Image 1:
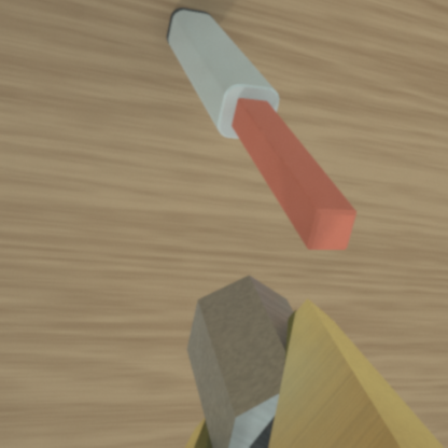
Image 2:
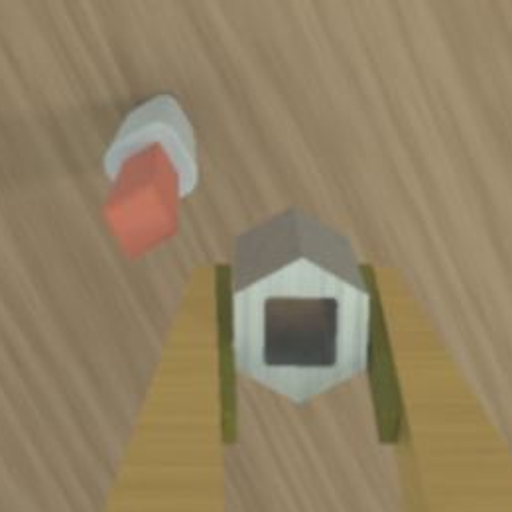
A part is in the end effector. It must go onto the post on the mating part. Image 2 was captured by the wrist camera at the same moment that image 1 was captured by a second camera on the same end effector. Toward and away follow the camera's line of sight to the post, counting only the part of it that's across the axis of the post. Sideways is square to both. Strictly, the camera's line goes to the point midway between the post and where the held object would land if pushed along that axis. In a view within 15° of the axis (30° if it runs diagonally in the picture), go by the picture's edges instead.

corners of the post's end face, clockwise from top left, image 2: [105, 213], [148, 188], [173, 231], [131, 255]
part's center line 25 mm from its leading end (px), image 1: [271, 407]
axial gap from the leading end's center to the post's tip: 4.8 mm
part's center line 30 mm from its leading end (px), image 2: [299, 324]
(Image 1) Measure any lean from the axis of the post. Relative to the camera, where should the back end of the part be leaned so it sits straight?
Away from the camera
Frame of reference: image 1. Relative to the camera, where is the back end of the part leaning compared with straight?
Toward the camera
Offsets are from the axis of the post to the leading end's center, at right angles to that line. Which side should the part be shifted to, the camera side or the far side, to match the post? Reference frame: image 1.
The camera side, 3.3 mm.
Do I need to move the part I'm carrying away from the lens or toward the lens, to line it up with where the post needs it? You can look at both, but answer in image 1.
I need to move it toward the lens.
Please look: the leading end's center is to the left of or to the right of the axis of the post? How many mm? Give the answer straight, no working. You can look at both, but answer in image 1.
left, 25.0 mm
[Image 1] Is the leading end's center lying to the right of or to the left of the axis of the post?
left
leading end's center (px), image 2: [290, 268]
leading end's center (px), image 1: [237, 322]
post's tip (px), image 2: [139, 222]
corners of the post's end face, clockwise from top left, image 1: [320, 213], [354, 215], [345, 248], [311, 248]
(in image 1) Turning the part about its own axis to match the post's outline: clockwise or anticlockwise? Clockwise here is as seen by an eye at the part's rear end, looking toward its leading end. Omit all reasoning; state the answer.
anticlockwise
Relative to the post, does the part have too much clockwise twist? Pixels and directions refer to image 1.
Yes.
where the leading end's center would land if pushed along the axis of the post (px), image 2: [288, 262]
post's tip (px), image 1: [333, 231]
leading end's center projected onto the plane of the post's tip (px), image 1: [232, 308]
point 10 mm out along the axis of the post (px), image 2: [137, 232]
